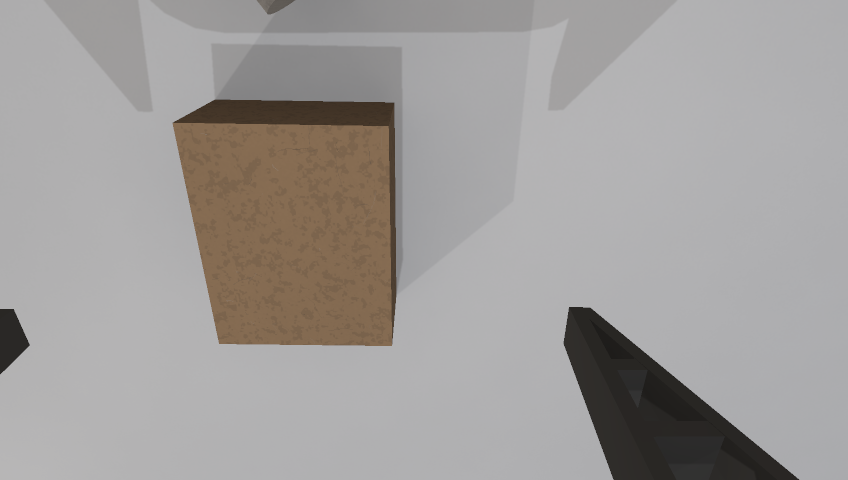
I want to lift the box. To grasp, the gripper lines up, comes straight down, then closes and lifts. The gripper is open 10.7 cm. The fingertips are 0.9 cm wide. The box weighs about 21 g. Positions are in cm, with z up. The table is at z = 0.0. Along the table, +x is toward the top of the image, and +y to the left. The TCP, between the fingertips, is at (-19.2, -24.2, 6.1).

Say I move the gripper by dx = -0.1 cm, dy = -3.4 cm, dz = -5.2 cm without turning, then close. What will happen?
A finger hits the box on the way in.

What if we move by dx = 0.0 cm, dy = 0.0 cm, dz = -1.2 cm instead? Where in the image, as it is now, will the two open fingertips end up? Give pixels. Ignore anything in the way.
(62, 293) and (551, 291)
